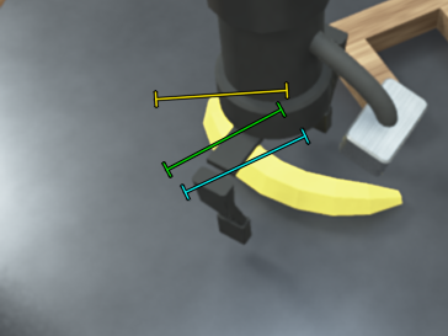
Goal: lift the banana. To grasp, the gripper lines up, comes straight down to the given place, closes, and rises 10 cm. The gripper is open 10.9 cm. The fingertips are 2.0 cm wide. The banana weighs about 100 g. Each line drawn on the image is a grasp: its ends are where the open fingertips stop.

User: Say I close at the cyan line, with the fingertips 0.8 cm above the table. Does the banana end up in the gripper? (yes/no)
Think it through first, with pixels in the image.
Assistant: Open fingertips: (185, 192) and (305, 136)
Way in: clear.
The fingers overlap it by 2.1 cm from their tips.
Width at the pads: 3.7 cm
Once gripped, the pads press on it about 5° from head-on.
Weight: about 100 g
Center of mass: (280, 170), 2.8 cm horizontally from the middle of where it's gripped
The pads can hold that.
Answer: yes
